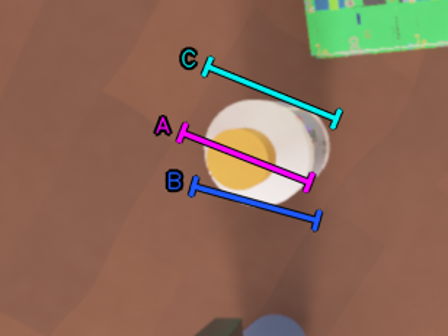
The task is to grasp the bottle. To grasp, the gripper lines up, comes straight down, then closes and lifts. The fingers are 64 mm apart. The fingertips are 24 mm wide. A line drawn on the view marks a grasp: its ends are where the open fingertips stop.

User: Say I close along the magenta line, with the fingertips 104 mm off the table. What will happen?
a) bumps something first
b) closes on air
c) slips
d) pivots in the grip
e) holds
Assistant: e
